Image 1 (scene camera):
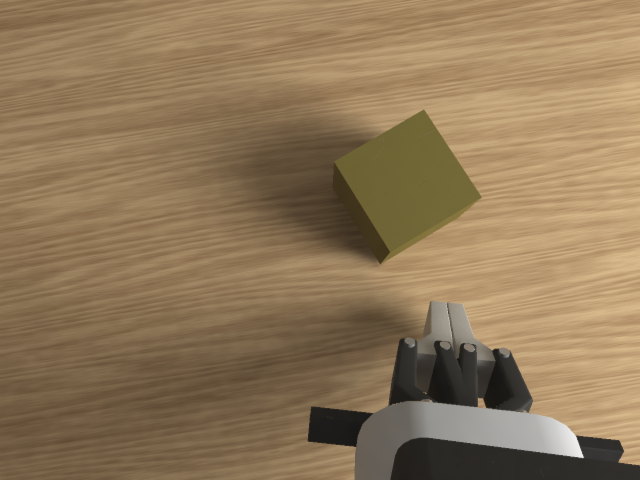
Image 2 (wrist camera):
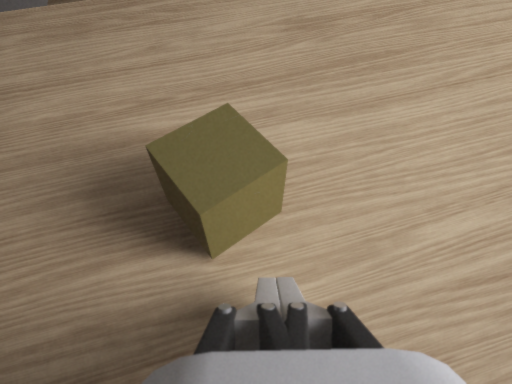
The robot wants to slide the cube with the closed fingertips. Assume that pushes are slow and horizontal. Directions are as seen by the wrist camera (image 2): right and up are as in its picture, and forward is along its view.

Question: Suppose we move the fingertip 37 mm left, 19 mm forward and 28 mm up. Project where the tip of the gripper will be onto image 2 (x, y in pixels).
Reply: (201, 233)

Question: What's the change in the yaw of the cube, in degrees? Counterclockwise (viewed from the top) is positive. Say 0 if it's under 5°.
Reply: -27
